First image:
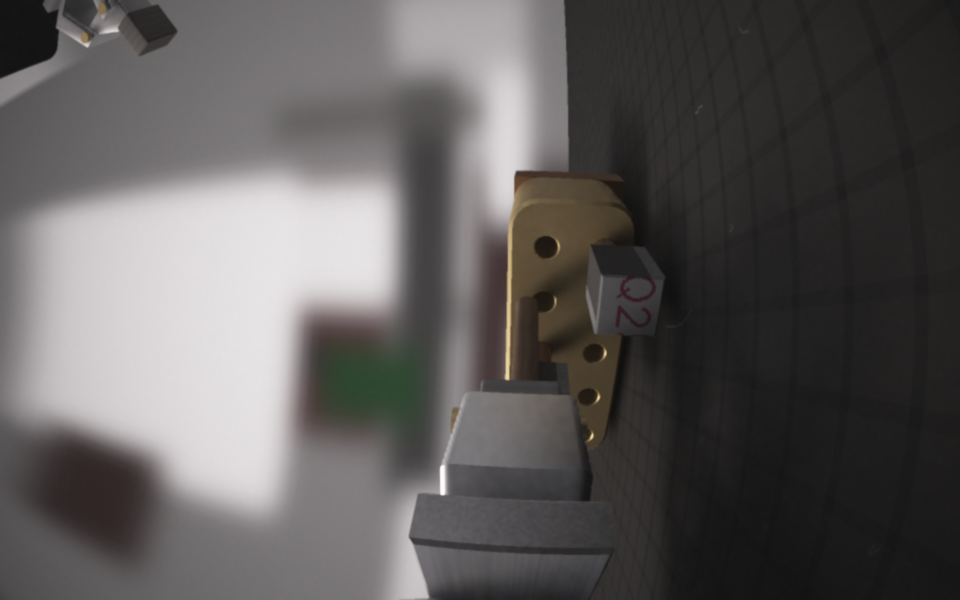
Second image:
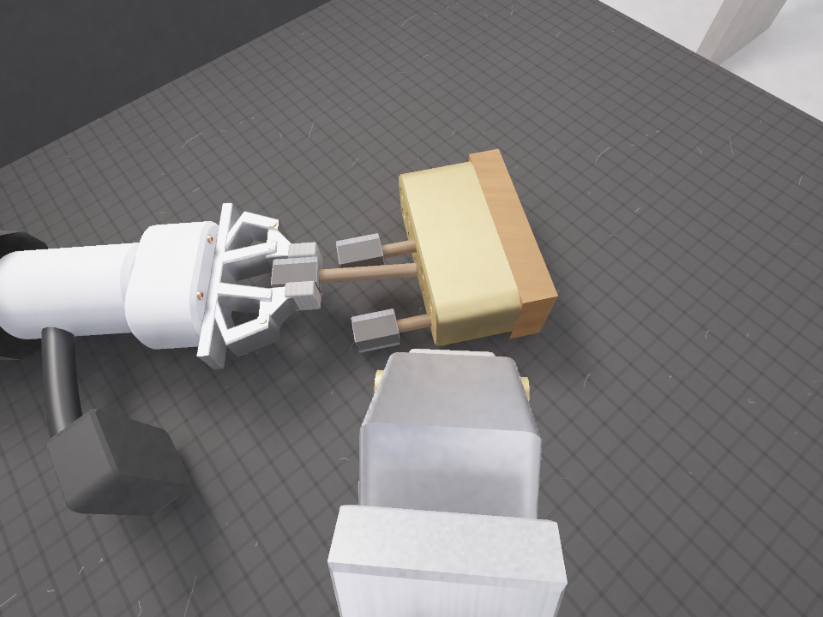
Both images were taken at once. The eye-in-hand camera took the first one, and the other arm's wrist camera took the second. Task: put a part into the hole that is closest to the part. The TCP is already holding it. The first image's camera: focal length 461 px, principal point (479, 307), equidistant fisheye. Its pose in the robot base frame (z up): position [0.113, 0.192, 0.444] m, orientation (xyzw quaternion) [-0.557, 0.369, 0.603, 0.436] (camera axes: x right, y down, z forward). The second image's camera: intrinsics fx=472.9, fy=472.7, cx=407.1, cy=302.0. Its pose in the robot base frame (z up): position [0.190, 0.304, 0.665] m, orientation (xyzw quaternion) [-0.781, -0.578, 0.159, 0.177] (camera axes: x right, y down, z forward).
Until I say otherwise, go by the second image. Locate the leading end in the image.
(417, 269)
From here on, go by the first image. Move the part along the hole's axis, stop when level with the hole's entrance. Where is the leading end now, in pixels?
(527, 301)
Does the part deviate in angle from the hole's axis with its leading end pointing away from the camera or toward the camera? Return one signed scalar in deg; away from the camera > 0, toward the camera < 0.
-9
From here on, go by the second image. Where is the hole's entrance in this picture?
(422, 274)
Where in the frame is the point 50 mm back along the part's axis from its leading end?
(326, 275)
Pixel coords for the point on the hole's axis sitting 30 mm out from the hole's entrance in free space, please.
(369, 284)
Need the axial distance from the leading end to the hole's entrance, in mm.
2.4 mm
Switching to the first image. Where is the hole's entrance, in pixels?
(543, 302)
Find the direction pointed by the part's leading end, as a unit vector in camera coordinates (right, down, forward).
[0.10, -0.56, 0.82]
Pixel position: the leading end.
(527, 304)
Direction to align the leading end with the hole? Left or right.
Right
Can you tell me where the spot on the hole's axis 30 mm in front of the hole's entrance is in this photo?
(544, 346)
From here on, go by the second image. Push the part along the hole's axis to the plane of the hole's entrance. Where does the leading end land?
(422, 268)
